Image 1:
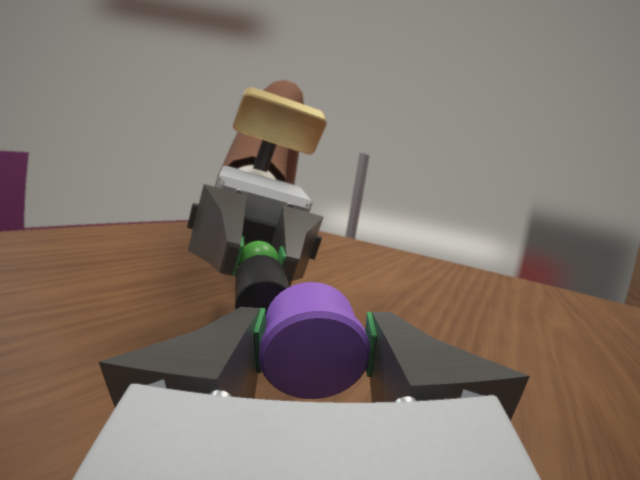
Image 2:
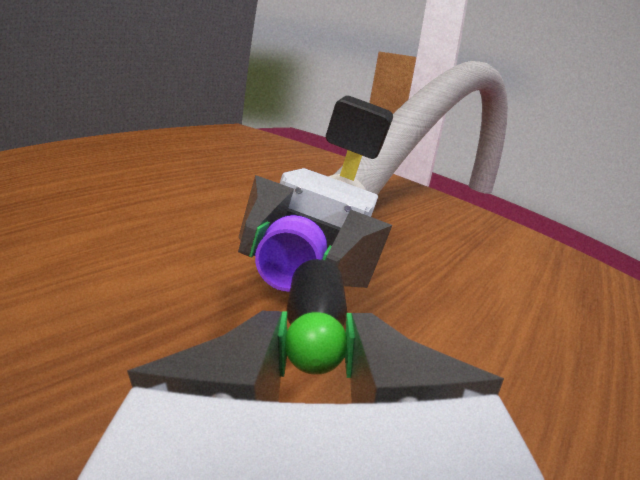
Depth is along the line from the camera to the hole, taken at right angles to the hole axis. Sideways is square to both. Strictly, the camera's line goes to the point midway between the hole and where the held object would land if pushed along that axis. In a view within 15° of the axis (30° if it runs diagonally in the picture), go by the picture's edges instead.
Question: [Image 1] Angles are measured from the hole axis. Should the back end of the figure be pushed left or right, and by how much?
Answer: Right, 6°
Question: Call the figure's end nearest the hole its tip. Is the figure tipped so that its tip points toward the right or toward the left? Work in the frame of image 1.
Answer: Its tip points toward the right.
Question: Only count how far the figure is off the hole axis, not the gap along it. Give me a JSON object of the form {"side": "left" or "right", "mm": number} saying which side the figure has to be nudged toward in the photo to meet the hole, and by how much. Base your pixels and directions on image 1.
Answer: {"side": "right", "mm": 17}
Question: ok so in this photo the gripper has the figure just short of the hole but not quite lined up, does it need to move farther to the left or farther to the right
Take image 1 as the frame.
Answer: farther to the right
